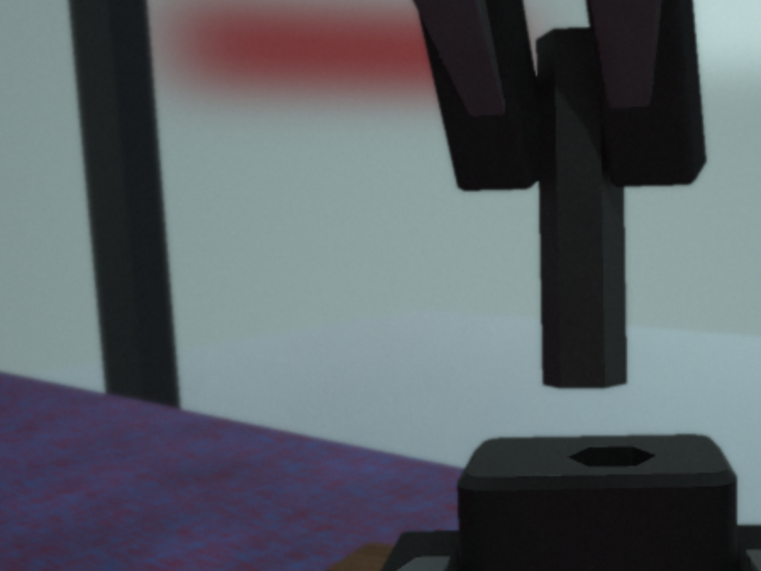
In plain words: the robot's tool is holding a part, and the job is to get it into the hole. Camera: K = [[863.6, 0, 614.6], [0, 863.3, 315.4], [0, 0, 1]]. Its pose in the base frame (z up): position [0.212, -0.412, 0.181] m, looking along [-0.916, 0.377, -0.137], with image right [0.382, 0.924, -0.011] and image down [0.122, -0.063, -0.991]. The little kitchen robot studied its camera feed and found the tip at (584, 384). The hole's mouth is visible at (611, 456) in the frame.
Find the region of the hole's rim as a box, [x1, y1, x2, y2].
[569, 446, 654, 466]
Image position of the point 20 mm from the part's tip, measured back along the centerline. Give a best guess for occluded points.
(581, 205)
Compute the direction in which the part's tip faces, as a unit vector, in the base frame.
[0.10, -0.04, -0.99]
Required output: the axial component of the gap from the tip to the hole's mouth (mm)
10.7
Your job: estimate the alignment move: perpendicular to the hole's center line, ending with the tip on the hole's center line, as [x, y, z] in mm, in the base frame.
[-7.6, 6.2, -0.4]
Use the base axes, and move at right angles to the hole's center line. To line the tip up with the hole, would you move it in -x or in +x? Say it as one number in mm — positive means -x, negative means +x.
7.6
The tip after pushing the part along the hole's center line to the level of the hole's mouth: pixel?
(586, 477)
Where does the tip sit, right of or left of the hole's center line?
Left
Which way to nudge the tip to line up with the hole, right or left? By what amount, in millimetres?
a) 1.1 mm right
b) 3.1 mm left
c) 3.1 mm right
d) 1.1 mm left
c
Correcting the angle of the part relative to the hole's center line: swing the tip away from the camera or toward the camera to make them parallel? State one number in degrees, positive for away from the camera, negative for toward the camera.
3
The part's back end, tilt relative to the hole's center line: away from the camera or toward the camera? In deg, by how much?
3° away
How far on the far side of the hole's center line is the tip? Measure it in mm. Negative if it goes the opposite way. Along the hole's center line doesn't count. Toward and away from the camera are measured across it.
-9.3
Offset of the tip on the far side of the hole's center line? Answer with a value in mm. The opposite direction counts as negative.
-9.3
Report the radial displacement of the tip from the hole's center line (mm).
9.8
